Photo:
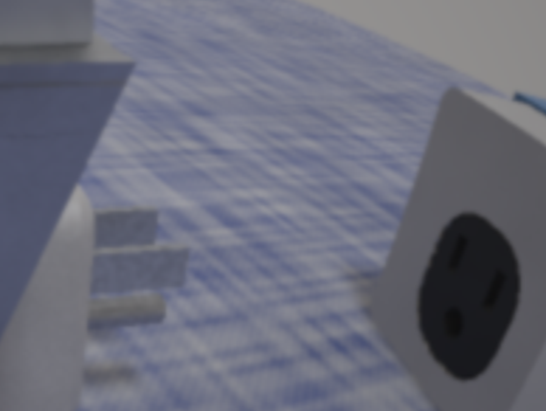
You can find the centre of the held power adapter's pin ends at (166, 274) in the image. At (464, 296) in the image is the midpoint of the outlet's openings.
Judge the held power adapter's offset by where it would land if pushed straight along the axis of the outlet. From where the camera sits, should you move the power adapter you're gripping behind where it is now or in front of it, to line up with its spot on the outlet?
Behind
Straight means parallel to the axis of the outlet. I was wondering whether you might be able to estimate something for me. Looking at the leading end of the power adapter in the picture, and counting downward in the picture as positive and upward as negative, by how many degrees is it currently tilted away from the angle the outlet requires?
-7°
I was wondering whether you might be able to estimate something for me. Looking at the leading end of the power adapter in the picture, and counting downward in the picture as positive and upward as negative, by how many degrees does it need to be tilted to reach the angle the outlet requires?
+7°
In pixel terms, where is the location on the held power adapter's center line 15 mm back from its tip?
(70, 282)
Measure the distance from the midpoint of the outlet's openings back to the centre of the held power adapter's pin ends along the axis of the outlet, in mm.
60.9 mm
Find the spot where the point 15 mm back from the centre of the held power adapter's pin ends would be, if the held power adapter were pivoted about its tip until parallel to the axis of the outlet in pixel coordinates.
(70, 268)
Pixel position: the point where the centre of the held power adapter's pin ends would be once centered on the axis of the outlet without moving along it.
(162, 277)
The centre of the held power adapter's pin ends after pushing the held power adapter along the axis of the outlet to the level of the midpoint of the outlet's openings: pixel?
(471, 294)
